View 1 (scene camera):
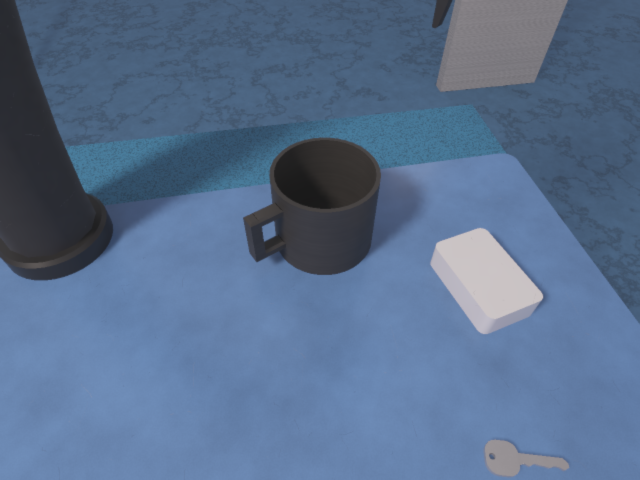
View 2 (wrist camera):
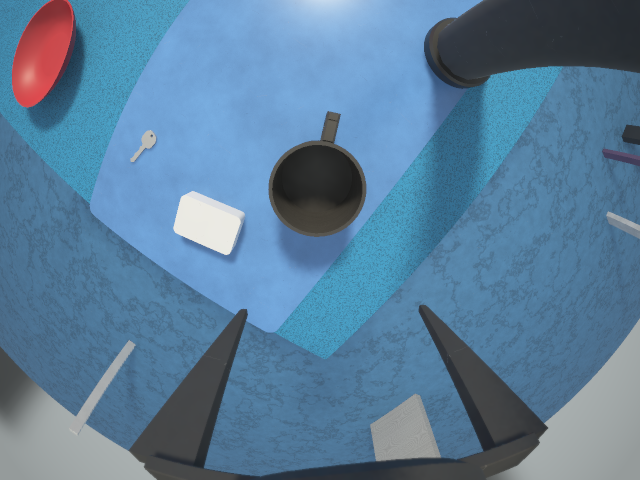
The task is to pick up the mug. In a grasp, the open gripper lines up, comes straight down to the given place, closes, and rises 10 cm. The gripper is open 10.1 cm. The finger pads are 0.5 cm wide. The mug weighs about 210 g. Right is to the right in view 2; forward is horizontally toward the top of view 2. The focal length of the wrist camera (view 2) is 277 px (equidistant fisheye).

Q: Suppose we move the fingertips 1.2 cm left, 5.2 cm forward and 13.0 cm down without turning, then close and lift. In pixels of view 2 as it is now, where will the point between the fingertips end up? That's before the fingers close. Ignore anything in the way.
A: [313, 182]

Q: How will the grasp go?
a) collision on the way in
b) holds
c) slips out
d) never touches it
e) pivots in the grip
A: b
